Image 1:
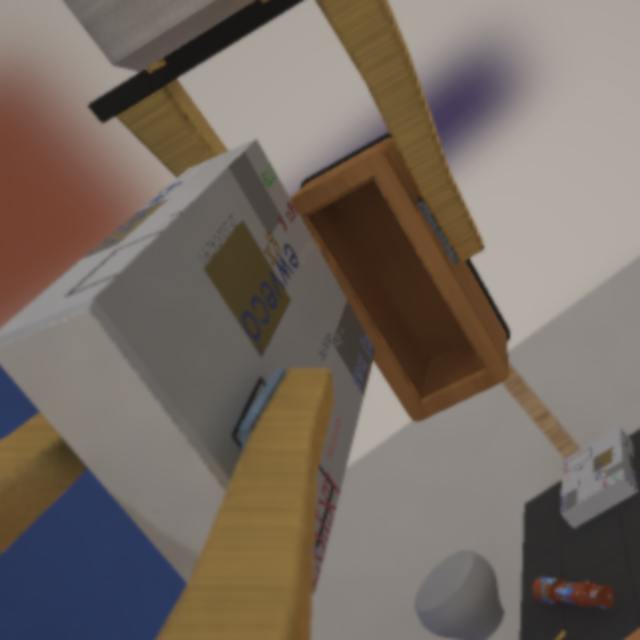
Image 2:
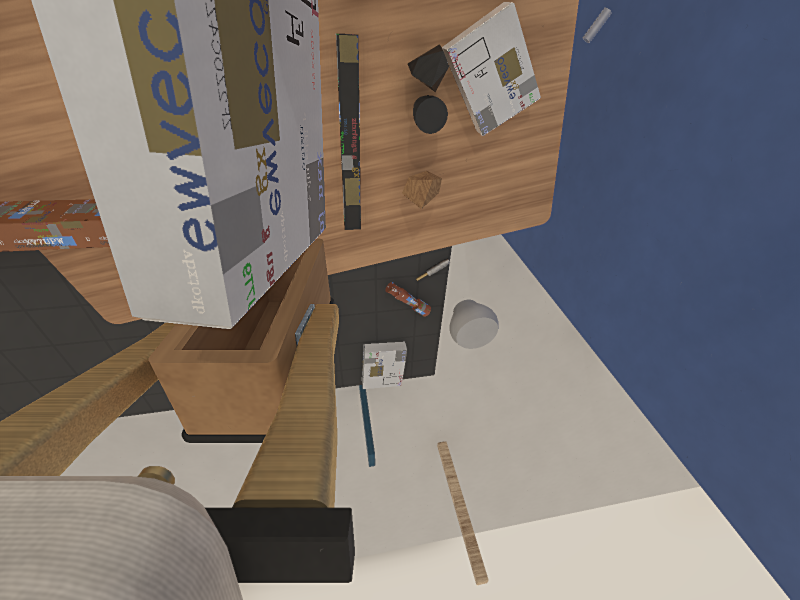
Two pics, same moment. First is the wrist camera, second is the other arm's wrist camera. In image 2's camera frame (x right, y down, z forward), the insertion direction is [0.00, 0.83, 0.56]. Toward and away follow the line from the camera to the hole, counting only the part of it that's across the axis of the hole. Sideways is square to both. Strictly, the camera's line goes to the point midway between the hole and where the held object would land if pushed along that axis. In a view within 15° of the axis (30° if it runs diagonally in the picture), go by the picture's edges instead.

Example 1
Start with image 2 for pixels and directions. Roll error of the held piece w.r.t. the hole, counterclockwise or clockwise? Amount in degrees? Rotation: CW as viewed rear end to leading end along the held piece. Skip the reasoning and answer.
clockwise, 6°

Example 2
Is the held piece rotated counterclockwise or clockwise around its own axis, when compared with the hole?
clockwise
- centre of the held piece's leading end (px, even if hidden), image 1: (288, 263)
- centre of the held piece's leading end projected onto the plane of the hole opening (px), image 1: (309, 239)
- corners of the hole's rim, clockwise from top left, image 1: (306, 217), (373, 180), (484, 370), (421, 400)
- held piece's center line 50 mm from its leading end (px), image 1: (232, 363)
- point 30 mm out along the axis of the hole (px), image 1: (386, 334)

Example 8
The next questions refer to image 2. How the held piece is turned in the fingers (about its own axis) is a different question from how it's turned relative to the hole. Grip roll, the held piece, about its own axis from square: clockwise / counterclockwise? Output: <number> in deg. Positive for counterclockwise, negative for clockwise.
22
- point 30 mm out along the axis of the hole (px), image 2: (236, 206)

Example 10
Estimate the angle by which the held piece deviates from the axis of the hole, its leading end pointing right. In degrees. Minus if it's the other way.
-6
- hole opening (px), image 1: (398, 296)
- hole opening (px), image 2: (256, 285)

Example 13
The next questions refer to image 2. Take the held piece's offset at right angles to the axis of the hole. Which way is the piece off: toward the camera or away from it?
Toward the camera, 31.5 mm.

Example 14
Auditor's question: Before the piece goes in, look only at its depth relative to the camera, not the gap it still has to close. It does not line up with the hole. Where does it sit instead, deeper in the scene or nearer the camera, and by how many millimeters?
Nearer the camera, 31.5 mm

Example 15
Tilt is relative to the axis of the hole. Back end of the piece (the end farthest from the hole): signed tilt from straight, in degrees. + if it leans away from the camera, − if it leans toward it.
5°
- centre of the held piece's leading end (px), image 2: (257, 264)
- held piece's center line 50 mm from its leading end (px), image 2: (228, 39)
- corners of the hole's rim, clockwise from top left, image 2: (255, 244), (306, 244), (258, 347), (179, 347)
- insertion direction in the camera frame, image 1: [0.01, -0.37, 0.93]
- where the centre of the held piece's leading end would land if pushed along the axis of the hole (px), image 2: (274, 334)

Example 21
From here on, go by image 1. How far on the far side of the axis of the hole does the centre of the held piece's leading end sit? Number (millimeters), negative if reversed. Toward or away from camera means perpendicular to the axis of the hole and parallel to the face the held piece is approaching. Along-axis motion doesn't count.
-2.2
